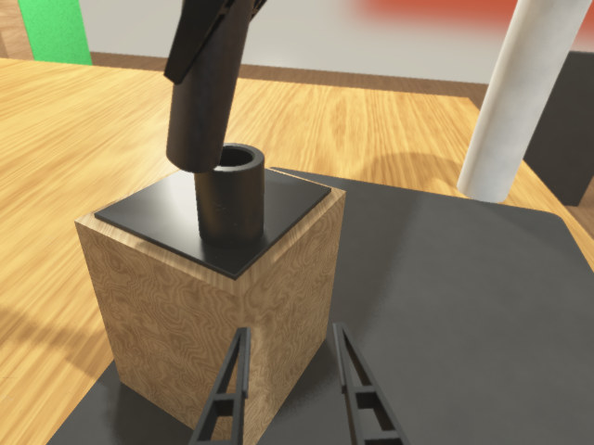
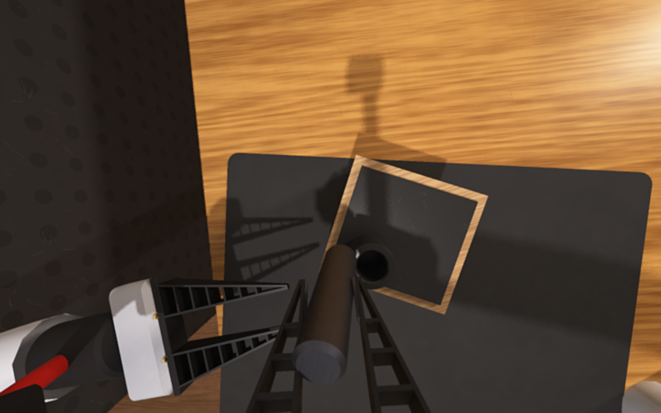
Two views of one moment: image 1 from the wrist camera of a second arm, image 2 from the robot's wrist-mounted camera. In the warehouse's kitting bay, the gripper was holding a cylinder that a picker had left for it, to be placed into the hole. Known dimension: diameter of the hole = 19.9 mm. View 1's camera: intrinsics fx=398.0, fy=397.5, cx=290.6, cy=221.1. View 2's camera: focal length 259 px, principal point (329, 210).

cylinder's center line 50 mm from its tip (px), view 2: (329, 313)
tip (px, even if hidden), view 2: (340, 257)
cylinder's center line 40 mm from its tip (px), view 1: (210, 53)
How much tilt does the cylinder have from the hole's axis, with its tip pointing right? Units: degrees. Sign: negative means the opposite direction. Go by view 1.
-12
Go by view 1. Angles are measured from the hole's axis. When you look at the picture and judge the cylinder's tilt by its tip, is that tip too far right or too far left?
The tip is too far left.
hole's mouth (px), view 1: (228, 155)
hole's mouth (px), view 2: (371, 266)
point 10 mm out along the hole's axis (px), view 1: (228, 132)
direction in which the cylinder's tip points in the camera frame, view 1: [-0.29, 0.73, 0.63]
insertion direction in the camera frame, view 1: [-0.05, 0.84, 0.54]
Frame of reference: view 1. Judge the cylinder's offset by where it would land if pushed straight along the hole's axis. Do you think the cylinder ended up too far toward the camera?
Yes
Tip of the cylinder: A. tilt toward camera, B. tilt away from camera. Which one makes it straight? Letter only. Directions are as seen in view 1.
A
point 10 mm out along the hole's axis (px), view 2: (373, 271)
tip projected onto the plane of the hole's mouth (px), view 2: (341, 255)
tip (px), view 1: (192, 160)
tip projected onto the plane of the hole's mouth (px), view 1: (193, 173)
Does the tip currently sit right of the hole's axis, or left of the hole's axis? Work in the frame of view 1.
left
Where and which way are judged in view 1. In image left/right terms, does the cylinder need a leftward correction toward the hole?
No
